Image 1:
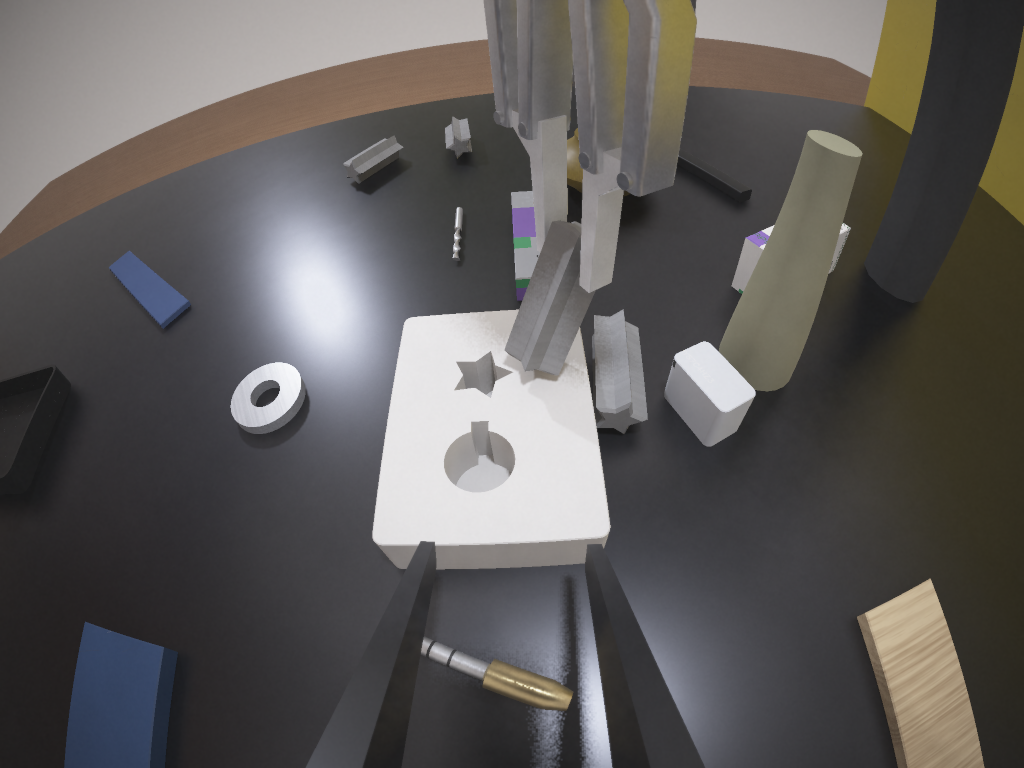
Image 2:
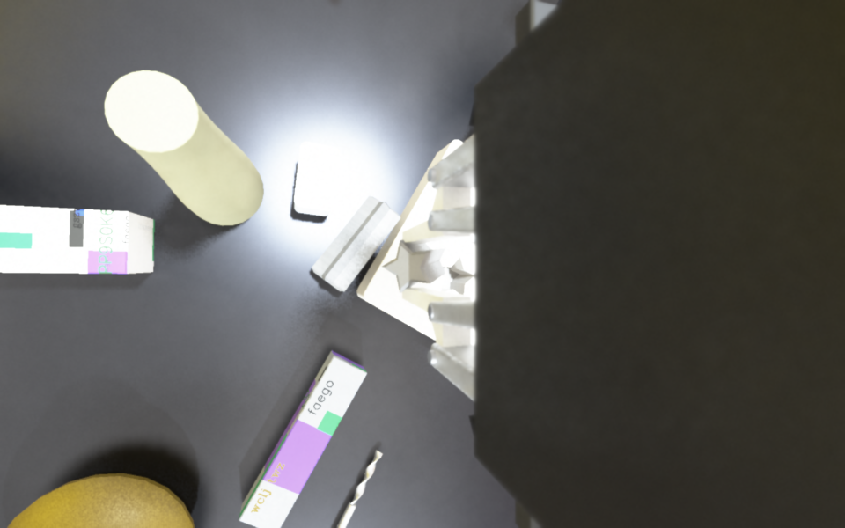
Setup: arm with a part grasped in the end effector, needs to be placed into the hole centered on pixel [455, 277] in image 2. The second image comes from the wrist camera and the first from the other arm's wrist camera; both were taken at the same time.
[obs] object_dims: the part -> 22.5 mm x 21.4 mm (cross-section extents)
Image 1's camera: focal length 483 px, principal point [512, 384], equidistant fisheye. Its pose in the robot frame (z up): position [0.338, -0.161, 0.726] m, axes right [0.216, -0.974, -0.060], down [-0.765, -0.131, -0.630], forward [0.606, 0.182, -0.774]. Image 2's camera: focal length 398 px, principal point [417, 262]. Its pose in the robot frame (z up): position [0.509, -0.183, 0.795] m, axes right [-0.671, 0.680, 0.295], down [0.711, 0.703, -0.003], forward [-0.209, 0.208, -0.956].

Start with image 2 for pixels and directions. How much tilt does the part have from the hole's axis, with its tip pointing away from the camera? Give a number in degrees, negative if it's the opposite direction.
28
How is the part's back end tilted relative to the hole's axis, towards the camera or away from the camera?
Towards
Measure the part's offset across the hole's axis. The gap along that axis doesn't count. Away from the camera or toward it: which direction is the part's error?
Toward the camera.
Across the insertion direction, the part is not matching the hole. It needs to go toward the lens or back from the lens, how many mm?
Back from the lens, 18.2 mm.
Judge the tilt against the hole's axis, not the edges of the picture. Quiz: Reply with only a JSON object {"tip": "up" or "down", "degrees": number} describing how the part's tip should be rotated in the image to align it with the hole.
{"tip": "down", "degrees": 5}
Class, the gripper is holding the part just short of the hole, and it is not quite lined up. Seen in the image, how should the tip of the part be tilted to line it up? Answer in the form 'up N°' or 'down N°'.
down 5°
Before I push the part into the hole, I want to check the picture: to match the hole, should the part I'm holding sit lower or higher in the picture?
lower
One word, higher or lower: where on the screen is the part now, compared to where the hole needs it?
higher
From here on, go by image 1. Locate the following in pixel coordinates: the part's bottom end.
[532, 361]
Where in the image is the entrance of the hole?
[480, 374]
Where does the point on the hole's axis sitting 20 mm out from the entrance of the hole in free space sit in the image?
[474, 338]
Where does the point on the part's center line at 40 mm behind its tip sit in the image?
[571, 267]
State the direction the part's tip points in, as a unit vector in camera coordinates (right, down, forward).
[-0.31, 0.80, 0.51]
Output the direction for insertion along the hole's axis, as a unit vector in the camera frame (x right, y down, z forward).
[0.06, 0.63, 0.77]
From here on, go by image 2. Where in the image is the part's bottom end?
[429, 260]
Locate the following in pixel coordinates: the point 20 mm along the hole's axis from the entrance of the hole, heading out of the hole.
[470, 279]
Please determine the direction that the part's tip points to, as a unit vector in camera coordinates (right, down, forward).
[0.19, -0.06, 0.98]
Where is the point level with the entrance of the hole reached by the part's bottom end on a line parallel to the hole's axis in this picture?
[426, 260]
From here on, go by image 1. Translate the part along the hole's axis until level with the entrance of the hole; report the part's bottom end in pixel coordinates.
[533, 369]
